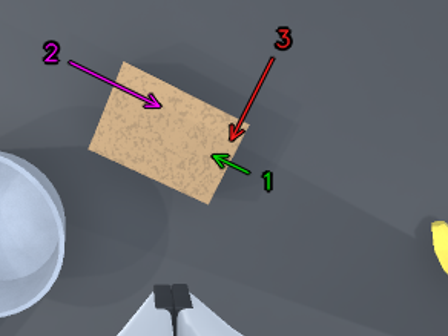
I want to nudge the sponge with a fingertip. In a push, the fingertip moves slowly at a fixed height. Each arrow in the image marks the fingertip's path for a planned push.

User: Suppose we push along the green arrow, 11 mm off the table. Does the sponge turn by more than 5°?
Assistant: No.
